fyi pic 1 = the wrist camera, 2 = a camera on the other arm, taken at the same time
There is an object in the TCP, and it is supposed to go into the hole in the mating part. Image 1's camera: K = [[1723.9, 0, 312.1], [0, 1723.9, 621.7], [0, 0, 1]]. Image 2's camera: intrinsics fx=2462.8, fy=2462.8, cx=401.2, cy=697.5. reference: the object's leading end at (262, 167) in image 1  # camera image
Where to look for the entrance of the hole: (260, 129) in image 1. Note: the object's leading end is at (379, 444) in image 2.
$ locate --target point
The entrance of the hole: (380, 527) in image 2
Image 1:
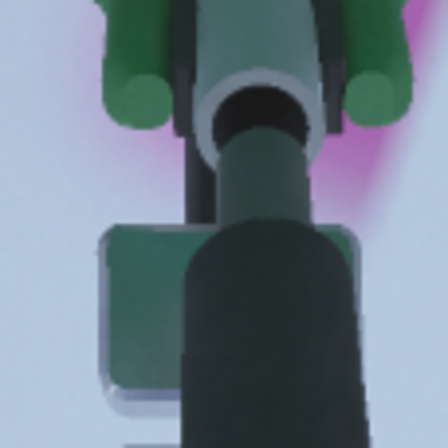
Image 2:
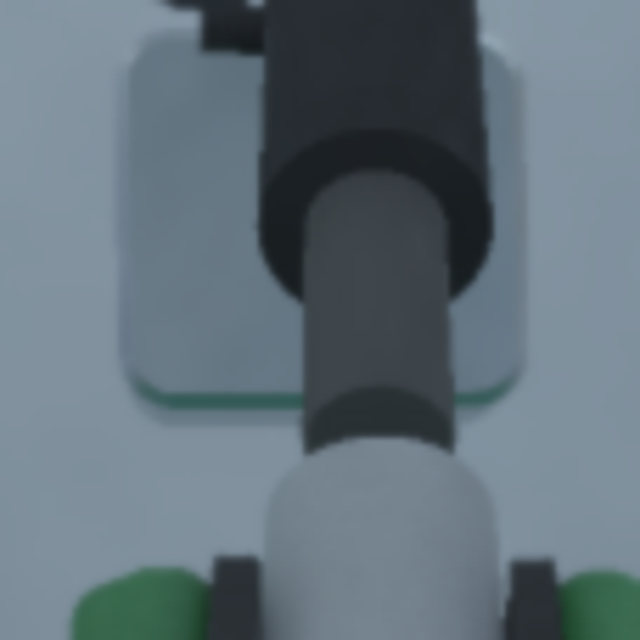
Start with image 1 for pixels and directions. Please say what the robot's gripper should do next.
It's lined up and straight, so slide it straight in.
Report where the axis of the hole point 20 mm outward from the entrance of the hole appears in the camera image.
(267, 266)
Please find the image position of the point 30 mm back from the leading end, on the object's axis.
(273, 398)
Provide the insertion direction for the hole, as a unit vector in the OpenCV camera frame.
[-0.05, -0.71, 0.70]
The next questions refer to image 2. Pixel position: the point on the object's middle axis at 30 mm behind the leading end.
(373, 98)
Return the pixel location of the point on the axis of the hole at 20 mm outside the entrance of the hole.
(376, 267)
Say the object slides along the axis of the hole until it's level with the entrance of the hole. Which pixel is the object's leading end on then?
(380, 527)
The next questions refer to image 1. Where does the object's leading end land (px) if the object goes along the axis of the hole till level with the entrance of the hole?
(260, 129)
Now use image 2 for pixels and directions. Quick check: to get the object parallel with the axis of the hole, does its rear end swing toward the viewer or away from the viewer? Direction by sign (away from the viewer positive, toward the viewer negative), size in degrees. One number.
0
